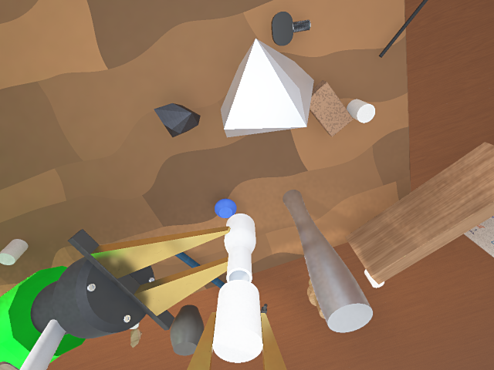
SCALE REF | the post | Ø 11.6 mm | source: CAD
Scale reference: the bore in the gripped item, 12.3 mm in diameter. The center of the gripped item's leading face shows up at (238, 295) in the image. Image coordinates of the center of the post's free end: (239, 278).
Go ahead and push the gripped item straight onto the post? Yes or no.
Yes. It's lined up and straight, so slide it straight on.
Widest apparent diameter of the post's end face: 26 px
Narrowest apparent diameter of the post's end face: 20 px
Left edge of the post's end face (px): (226, 278)
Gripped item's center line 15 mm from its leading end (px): (238, 326)
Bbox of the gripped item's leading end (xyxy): [218, 279, 258, 310]
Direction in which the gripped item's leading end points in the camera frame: [-0.01, -0.37, 0.93]
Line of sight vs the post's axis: 42°
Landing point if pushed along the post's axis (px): (239, 279)
